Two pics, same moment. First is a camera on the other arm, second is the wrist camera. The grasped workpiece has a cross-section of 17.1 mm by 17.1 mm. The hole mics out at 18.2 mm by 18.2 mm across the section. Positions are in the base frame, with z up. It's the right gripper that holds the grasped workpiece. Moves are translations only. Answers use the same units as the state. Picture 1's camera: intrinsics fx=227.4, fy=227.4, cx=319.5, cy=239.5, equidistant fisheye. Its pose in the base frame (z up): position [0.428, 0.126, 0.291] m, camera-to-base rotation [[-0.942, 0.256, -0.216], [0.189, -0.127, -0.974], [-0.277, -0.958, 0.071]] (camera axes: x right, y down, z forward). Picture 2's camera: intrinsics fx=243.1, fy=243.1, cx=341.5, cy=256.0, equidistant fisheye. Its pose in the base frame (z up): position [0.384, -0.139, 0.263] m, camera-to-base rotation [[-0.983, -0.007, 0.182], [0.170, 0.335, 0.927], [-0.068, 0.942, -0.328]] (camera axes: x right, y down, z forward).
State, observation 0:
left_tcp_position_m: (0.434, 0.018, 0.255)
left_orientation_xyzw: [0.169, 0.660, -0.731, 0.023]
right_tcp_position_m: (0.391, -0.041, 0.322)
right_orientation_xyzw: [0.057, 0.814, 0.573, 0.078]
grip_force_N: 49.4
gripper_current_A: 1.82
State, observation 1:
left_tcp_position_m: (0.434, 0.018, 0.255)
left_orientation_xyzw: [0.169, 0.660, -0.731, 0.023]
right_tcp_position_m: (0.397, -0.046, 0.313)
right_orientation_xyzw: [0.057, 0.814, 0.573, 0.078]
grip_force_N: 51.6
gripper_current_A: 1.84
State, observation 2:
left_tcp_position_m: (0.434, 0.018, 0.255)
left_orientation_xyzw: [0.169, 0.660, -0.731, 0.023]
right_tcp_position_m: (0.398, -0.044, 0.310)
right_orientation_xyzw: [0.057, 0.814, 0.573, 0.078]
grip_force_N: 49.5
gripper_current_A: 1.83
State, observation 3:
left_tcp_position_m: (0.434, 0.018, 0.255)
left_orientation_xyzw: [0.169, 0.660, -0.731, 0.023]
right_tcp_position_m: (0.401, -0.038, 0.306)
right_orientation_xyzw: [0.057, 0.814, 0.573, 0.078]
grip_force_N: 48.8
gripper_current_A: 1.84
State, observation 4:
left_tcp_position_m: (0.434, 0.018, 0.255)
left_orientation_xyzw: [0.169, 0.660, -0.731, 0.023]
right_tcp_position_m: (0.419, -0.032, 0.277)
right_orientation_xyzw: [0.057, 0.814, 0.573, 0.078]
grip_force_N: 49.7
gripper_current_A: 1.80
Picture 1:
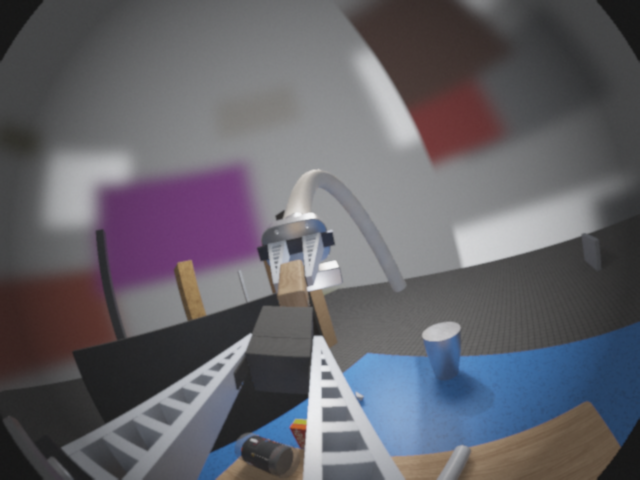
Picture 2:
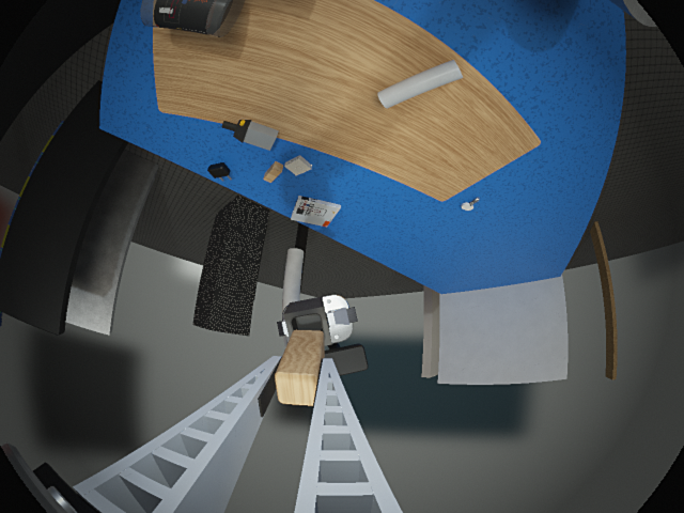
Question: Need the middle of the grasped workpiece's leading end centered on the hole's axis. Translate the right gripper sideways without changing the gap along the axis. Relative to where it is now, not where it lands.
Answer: (0.001, -0.001, -0.001)

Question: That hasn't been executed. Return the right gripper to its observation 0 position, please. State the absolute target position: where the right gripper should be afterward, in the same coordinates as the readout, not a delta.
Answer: (0.391, -0.041, 0.322)
